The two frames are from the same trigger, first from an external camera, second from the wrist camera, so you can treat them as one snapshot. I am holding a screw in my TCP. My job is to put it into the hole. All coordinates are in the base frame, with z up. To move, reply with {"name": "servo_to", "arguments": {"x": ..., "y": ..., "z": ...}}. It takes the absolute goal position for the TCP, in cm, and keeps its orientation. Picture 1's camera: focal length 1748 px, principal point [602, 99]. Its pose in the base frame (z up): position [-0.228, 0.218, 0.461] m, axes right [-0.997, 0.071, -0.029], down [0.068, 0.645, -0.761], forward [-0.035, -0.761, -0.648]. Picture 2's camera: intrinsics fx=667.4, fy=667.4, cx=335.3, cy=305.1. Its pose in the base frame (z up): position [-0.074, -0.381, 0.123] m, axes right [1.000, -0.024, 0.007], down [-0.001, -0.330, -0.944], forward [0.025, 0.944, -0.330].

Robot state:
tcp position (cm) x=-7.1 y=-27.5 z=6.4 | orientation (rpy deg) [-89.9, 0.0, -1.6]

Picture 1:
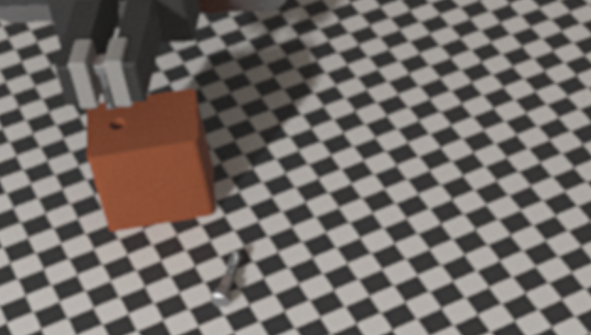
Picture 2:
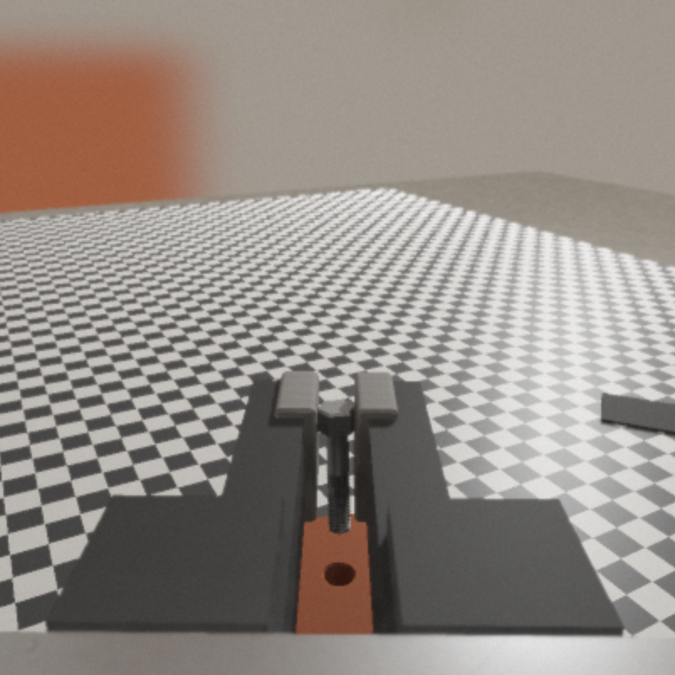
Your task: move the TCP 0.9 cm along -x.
{"name": "servo_to", "arguments": {"x": -8.0, "y": -27.5, "z": 6.4}}
